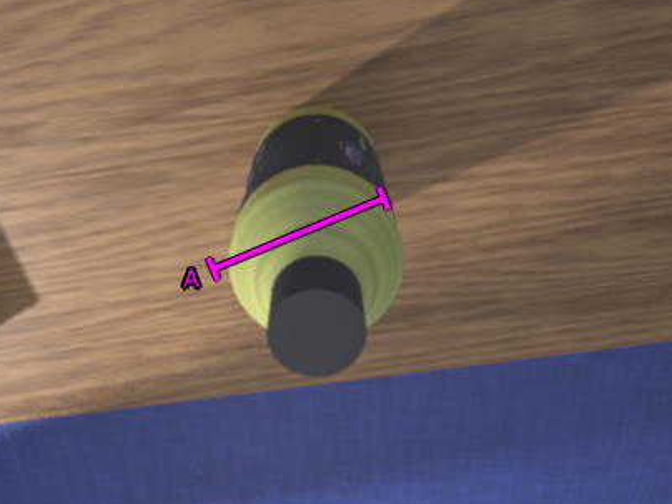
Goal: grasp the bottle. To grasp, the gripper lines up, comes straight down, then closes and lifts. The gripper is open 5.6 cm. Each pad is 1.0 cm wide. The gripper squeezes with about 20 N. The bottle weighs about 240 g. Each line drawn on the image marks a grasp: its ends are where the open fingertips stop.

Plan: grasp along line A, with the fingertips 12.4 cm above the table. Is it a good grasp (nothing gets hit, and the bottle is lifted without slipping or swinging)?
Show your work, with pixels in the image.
Open fingertips: (213, 269) and (383, 198)
Way in: clear.
The fingers overlap it by 2.9 cm from their tips.
They meet a corner or a slope.
That's too steep for friction to hold.
Answer: No.
